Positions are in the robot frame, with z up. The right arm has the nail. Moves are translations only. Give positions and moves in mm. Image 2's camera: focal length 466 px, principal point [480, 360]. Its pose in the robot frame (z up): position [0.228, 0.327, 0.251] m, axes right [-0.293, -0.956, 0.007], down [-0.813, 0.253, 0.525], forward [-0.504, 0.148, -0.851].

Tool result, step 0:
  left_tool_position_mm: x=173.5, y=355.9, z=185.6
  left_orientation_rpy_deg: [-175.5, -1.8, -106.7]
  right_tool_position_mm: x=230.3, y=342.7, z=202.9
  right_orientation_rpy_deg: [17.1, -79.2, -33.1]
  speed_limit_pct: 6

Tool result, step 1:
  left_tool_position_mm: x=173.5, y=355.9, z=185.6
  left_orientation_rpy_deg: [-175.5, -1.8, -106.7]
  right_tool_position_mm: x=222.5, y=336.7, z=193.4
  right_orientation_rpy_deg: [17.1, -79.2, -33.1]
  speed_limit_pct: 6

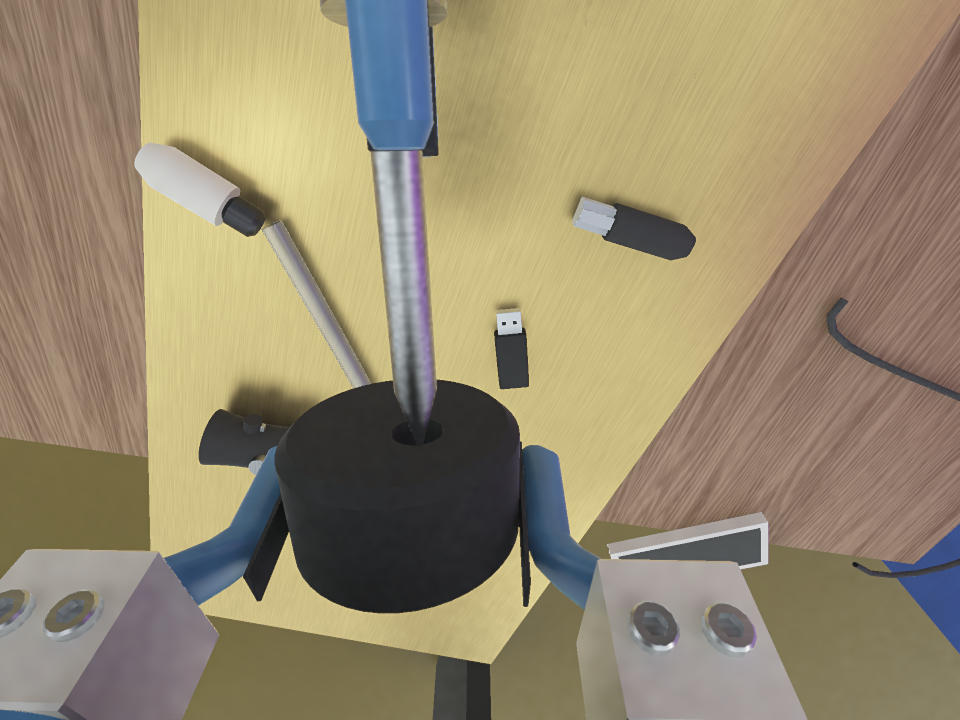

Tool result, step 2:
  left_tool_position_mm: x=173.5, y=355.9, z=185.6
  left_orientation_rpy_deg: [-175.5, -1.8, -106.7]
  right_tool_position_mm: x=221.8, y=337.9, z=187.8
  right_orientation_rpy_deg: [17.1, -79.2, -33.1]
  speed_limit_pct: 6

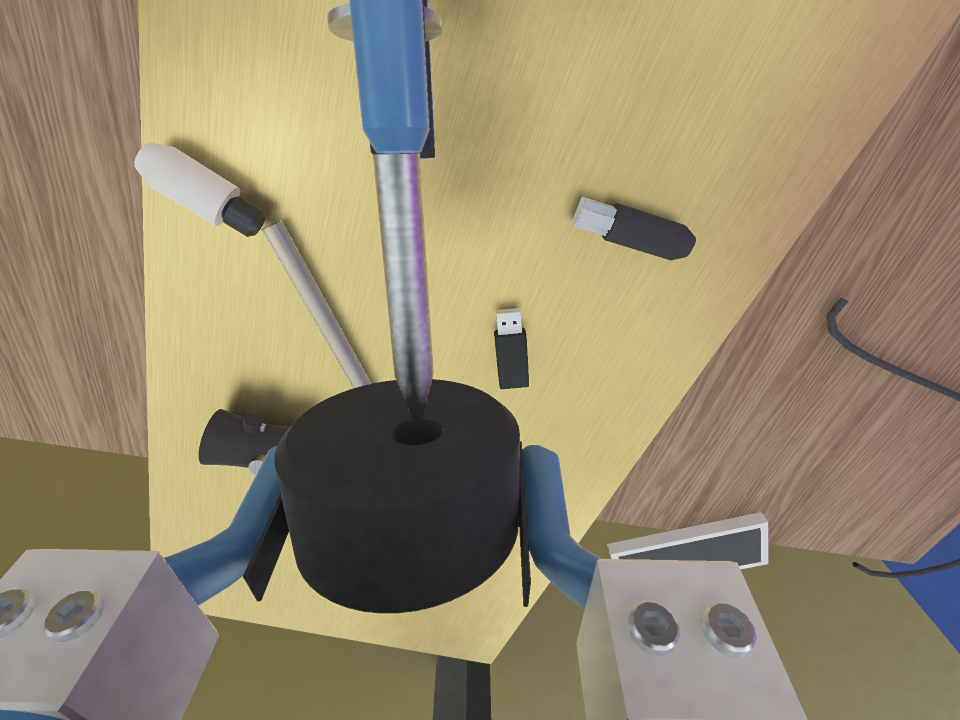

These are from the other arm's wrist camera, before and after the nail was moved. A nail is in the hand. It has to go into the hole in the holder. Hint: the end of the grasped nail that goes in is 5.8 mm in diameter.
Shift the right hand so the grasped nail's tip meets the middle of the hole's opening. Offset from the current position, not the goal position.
x=-0.7, y=0.3, z=0.6
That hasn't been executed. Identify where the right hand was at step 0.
x=230.3, y=342.7, z=202.9
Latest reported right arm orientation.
[17.1, -79.2, -33.1]
